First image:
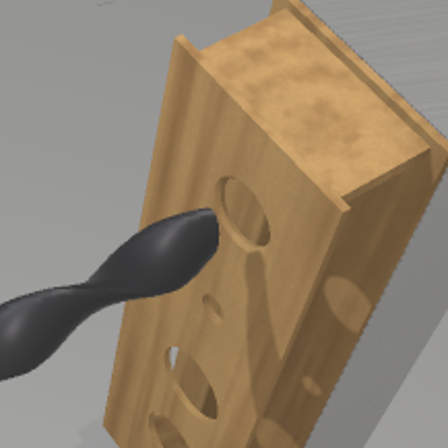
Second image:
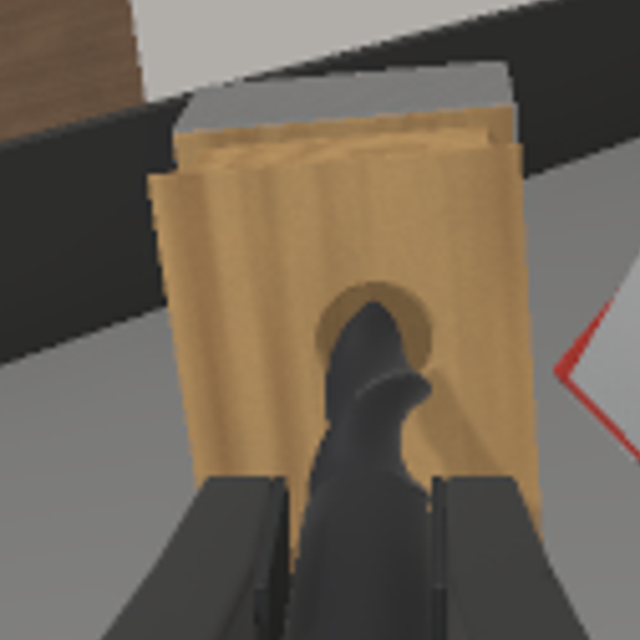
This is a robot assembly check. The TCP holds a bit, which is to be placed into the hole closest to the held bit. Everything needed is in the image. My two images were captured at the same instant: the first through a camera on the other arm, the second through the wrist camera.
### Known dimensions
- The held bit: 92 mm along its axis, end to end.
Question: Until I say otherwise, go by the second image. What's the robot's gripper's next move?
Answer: Shift the bit 1 mm left and 2 mm farther from the camera. Then push it straight in.
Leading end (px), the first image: [209, 232]
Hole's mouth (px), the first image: [241, 215]
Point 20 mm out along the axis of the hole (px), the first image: [153, 263]
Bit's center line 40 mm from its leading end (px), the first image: [23, 333]
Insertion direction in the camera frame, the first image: [0.84, -0.46, 0.28]
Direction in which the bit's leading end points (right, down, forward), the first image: [0.84, -0.46, 0.28]
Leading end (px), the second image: [381, 349]
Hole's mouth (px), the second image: [377, 343]
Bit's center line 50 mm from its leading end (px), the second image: [367, 520]
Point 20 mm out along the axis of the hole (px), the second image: [372, 398]
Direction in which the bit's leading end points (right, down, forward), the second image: [0.00, -0.47, 0.88]
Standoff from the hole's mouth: 9 mm
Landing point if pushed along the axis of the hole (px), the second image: [383, 327]
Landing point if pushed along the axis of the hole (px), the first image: [246, 212]
